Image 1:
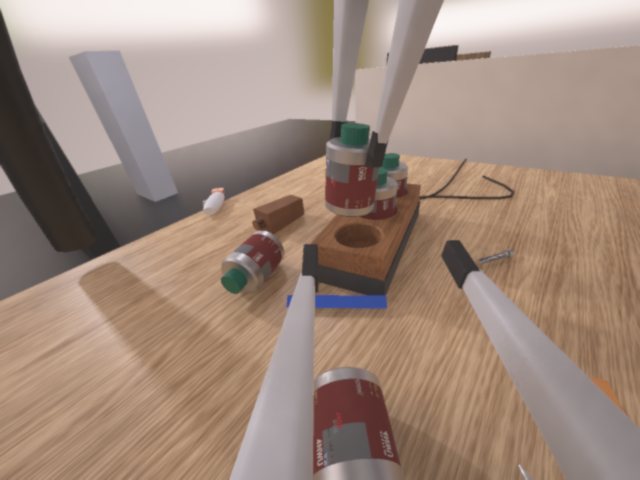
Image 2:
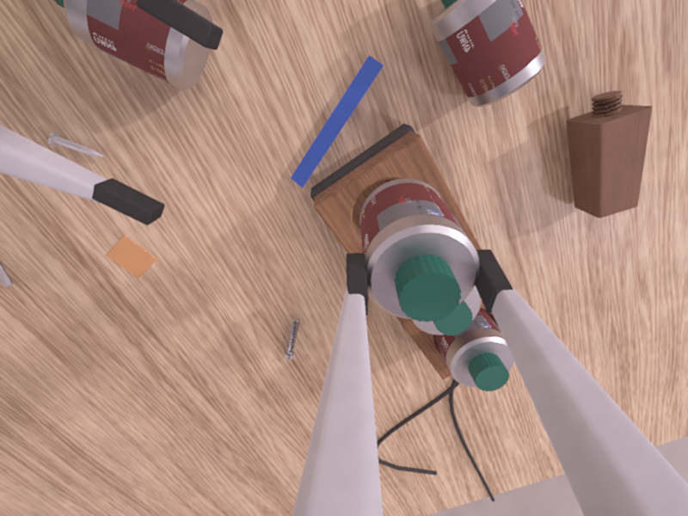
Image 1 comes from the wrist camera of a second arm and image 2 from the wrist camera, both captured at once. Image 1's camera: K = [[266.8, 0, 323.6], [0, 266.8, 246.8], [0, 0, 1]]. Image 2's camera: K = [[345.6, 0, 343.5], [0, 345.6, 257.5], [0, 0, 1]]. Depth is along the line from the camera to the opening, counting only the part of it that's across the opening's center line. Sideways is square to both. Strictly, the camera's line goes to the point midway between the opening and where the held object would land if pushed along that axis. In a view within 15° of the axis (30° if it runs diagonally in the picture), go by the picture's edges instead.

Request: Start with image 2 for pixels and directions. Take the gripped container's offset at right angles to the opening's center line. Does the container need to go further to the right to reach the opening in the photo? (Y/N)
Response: N
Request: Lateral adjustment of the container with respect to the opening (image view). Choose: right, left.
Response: Left
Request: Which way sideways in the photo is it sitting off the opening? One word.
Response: right
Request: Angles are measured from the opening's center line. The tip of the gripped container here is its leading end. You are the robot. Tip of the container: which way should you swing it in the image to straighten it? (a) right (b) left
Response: b
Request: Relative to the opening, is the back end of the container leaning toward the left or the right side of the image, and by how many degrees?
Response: Toward the left side, 6 degrees
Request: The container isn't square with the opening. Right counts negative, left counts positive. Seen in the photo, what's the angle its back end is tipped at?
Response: 6°
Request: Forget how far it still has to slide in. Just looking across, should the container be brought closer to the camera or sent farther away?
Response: farther away
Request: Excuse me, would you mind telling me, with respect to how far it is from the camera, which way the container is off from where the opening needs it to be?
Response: Too near the camera
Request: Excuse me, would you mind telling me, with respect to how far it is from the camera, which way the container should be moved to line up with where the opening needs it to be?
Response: Farther from the camera
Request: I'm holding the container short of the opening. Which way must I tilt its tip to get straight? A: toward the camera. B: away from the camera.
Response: B
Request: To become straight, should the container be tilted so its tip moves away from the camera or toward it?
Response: It should be tilted so its tip moves away from the camera.
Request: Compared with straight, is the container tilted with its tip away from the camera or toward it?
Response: It's tilted with its tip toward the camera.
